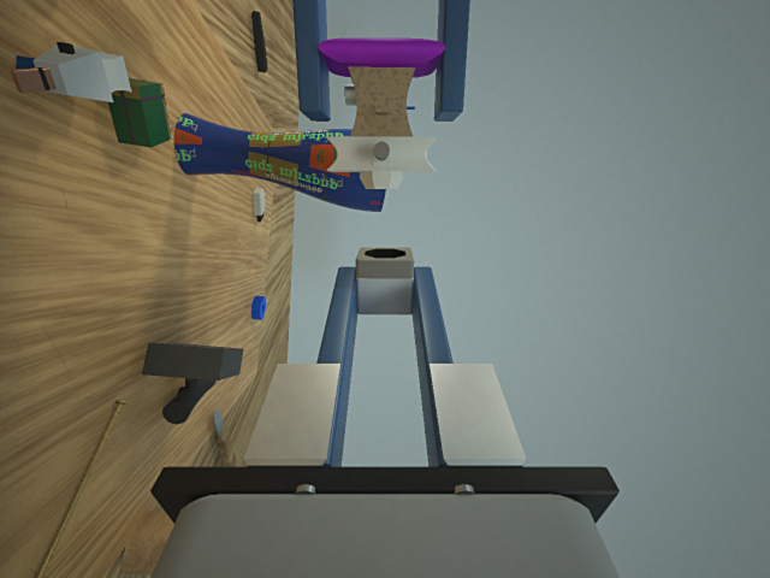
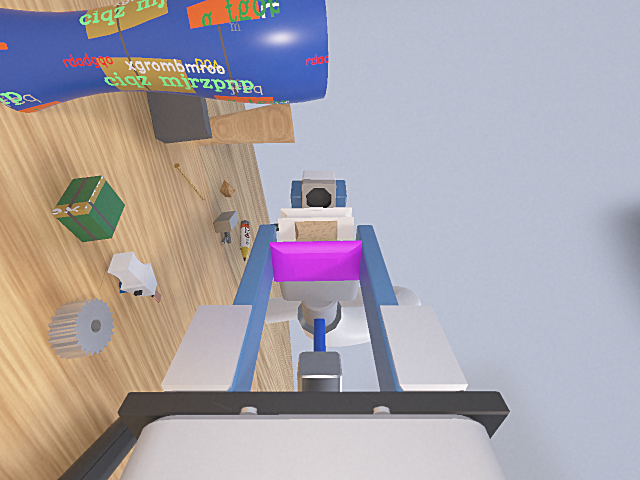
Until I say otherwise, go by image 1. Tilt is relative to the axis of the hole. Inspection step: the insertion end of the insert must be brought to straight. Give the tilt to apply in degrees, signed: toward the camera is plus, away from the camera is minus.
-2.9°
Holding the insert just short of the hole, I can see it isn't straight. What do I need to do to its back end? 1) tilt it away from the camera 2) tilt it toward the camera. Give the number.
2
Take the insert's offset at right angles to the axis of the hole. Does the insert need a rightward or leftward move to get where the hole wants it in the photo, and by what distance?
Rightward, 1.7 mm
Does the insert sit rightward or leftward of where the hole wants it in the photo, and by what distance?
Leftward, 1.7 mm
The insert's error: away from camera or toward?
Away from the camera.
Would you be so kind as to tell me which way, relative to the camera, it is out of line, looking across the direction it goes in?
Away from the camera
